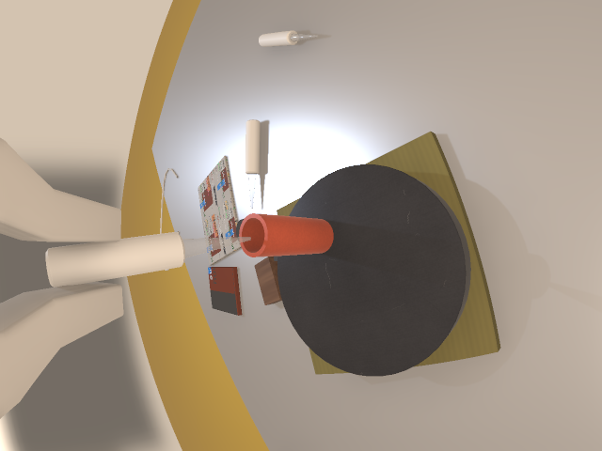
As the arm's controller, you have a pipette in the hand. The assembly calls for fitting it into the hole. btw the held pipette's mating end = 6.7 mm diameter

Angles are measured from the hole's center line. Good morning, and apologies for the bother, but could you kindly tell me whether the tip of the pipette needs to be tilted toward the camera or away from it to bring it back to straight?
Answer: Away
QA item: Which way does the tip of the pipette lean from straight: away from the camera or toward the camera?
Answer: The tip leans 8° toward the camera.
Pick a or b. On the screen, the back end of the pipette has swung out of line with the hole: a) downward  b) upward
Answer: a
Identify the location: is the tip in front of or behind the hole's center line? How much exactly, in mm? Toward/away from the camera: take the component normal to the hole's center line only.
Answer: 1 mm in front
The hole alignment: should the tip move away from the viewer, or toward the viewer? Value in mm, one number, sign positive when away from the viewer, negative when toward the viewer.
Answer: 1
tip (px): (250, 238)
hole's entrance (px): (252, 235)
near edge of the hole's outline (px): (264, 235)
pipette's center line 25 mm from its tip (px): (188, 247)
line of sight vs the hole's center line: 49 deg
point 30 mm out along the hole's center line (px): (183, 234)
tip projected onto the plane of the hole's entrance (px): (253, 238)
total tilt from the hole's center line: 11 deg
